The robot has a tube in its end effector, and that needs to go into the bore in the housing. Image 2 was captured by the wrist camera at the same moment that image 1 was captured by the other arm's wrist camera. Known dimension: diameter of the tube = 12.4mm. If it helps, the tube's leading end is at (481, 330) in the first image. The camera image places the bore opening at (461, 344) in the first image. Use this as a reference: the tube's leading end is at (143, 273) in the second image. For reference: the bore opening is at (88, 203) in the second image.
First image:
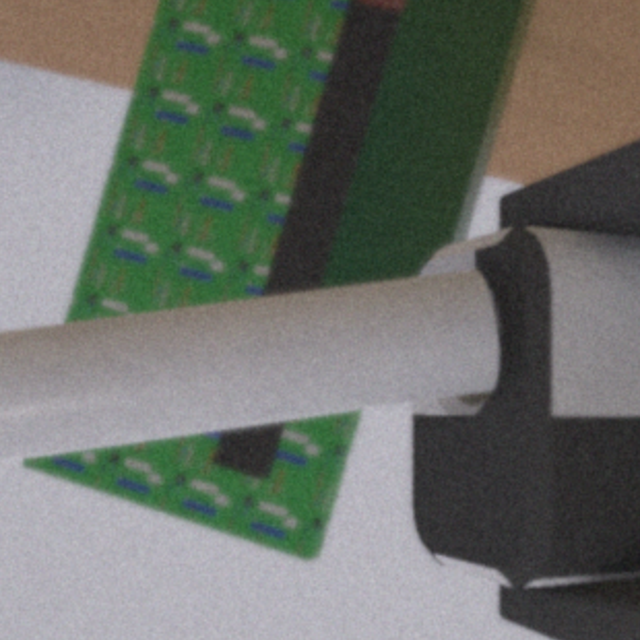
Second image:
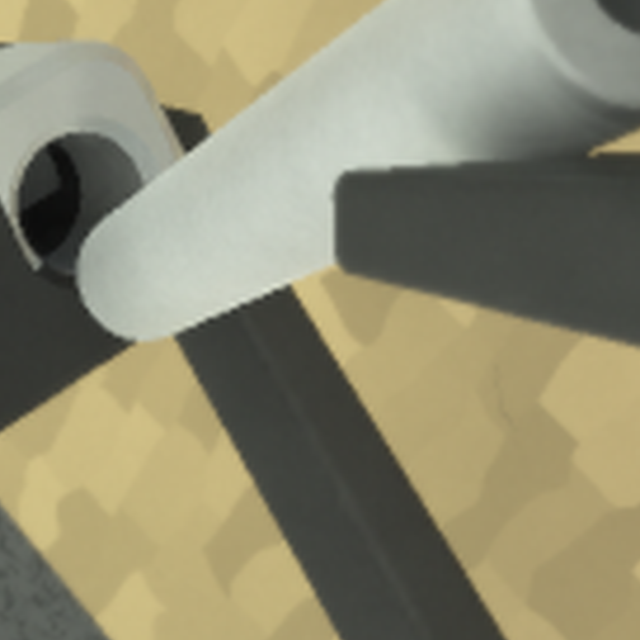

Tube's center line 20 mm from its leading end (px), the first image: (285, 357)
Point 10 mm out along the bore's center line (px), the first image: (378, 342)
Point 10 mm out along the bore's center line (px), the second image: (135, 209)
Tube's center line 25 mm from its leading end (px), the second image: (197, 240)
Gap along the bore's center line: 2.2 mm
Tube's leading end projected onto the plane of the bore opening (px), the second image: (132, 271)
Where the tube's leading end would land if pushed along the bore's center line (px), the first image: (499, 331)

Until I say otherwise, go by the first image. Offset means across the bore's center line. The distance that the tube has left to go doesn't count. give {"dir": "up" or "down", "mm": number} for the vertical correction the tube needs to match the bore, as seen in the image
{"dir": "down", "mm": 1.6}

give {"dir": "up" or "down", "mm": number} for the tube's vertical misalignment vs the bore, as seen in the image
{"dir": "up", "mm": 1.6}

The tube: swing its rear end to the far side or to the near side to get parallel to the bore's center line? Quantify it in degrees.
17° to the near side

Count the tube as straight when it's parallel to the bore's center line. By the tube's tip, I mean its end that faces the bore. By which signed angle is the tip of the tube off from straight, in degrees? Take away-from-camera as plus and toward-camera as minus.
-17°

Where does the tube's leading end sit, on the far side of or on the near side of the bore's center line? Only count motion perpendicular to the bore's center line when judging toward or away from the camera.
Near side

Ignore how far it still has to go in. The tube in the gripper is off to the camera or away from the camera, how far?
To the camera, 7.7 mm.

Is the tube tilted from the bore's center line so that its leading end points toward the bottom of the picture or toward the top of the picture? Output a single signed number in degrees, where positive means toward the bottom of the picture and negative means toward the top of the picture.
-9

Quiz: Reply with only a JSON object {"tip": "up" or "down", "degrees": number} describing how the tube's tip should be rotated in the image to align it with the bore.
{"tip": "down", "degrees": 9}

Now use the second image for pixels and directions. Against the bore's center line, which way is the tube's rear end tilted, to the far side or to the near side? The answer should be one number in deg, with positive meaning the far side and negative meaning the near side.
-17

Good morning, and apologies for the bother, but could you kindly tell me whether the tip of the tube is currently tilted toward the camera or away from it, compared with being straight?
Away
